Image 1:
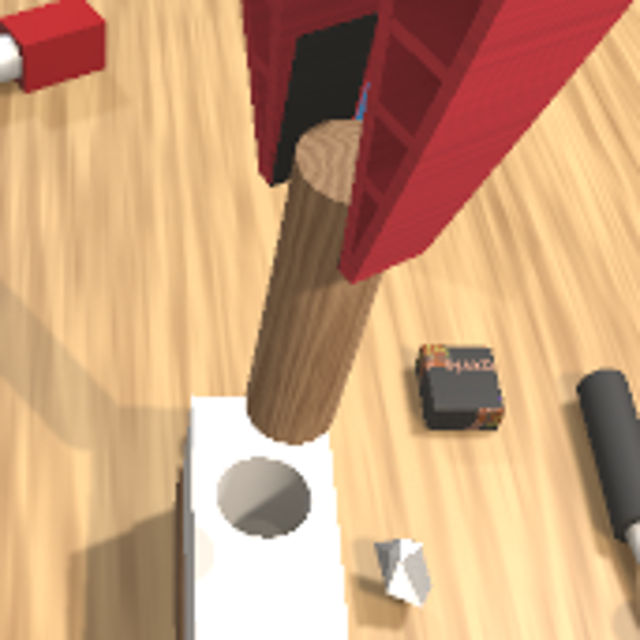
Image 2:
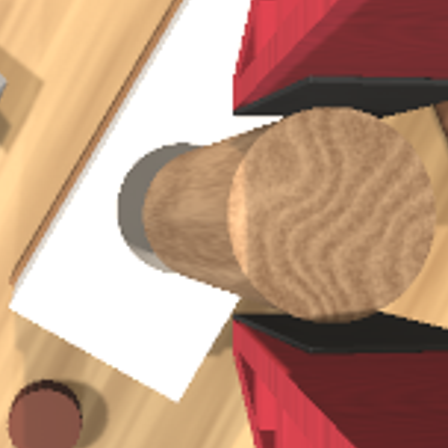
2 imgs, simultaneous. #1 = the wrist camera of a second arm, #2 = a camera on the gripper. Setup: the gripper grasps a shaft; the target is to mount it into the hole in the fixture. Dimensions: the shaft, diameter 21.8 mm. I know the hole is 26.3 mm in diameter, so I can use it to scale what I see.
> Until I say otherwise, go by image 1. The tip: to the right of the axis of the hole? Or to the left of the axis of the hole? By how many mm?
Right, 1.4 mm
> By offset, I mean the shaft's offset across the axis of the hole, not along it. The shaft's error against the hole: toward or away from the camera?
Toward
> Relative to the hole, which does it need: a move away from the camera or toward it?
away
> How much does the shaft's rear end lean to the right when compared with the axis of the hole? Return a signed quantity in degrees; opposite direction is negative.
1.5
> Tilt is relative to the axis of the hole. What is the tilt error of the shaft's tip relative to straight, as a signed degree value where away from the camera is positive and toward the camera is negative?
+5.6°
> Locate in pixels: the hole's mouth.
(263,496)
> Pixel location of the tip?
(290,405)
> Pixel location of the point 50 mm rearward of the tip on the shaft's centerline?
(325,274)
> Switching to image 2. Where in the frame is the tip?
(209,215)
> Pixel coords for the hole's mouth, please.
(182,209)
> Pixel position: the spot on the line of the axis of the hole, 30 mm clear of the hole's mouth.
(197,223)
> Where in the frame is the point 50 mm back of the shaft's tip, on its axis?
(269,215)
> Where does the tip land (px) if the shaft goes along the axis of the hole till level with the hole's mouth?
(186,195)
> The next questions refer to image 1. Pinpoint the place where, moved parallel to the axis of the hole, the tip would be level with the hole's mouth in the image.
(267,505)
